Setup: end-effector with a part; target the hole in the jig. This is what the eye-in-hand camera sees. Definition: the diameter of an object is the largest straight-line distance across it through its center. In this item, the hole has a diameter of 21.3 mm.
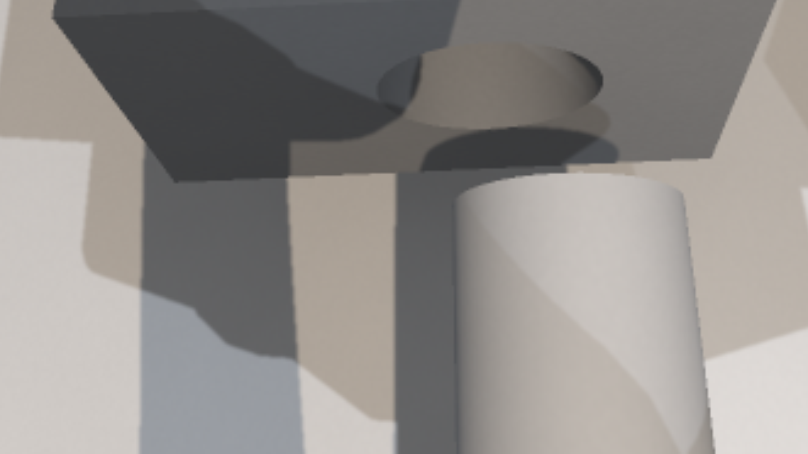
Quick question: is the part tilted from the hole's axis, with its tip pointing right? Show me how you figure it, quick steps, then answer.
Tip at [567, 204]
10 mm back along its center line: [575, 326]
If it were straight, that would be at [578, 325]
The difference has a component of 3.3 px left
At about 11.89 px/mm, that's 3.3 / 11.89 = 0.3 mm
Its tail end leans asin(0.3 / 10) = 2° that way, so its tip points right
Answer: Yes
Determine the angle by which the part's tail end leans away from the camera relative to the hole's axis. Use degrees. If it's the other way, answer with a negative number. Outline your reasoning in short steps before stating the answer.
If it were straight, the part would be seen about 74° from end-on
It's seen about 76° from end-on
Its tail end leans 76 - 74 = 2° away from the camera, so its tip points towards the camera
Answer: 2
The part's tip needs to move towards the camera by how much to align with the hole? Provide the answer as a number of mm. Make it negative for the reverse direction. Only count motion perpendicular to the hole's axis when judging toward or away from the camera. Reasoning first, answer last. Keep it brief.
Tip at [567, 204], hole at [489, 89]
Gap along the axis ≈ 10.6 mm
Pushed straight in, it lands at [556, 90]
Its miss has a component of 5.9 px away from the camera
Scale that way ≈ 3.99 px/mm
Offset = 5.9 / 3.99 = 1.5 mm
Answer: 1.5
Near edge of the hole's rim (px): [483, 42]
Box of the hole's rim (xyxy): [376, 42, 603, 128]
